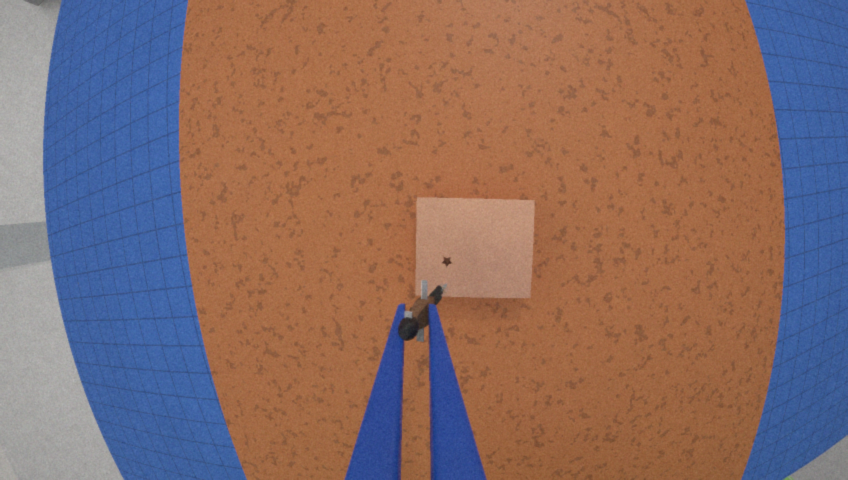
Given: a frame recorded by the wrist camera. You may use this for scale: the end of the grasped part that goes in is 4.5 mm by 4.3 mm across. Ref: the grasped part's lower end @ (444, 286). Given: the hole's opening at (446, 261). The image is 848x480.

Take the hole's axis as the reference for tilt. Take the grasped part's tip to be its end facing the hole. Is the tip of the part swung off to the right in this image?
Yes.
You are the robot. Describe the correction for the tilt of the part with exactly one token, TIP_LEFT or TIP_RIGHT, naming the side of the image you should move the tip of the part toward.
TIP_LEFT
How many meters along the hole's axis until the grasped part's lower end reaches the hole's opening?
Hard to tell when looking along the axis: roughly 0.013 to 0.033 m. A side view would settle it.
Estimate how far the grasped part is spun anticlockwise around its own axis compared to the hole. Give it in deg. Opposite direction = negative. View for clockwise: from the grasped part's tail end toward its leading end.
0.0
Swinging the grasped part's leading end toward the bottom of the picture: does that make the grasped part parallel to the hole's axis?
yes
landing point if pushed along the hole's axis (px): (445, 279)
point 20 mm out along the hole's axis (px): (445, 268)
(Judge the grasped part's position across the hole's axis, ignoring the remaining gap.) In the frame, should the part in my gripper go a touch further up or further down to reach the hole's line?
up
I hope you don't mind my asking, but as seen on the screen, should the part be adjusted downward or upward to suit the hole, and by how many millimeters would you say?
Upward, 9 mm
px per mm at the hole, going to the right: 2.0
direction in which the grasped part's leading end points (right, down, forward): [0.25, -0.11, 0.96]
